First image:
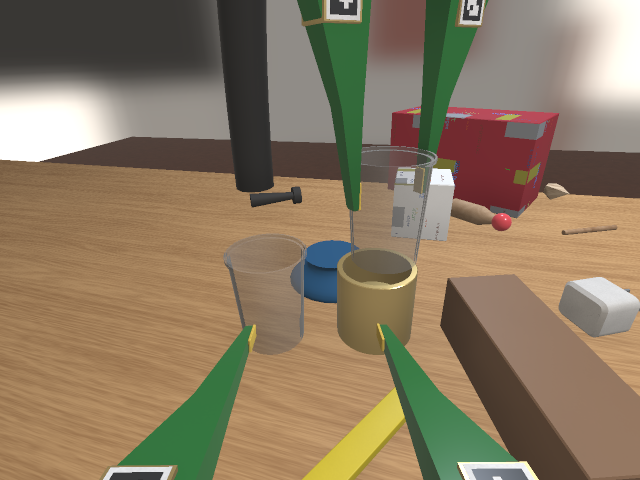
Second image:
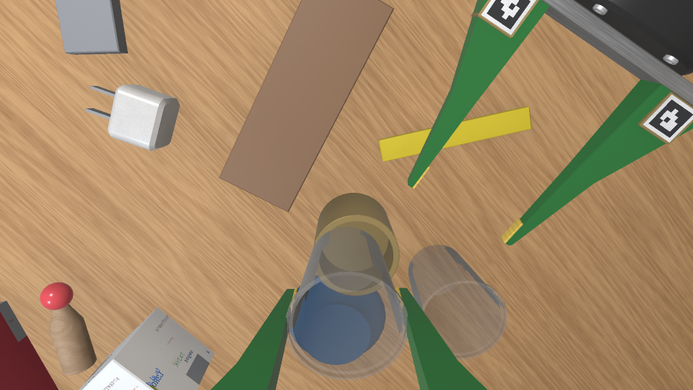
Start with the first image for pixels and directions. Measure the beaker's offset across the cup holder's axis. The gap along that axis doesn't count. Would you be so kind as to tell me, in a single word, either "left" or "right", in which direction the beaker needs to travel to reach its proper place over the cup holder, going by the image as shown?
left
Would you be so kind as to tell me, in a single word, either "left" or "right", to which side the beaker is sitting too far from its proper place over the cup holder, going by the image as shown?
right
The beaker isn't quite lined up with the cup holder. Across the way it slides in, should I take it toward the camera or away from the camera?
toward
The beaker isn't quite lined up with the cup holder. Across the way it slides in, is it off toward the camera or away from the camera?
away
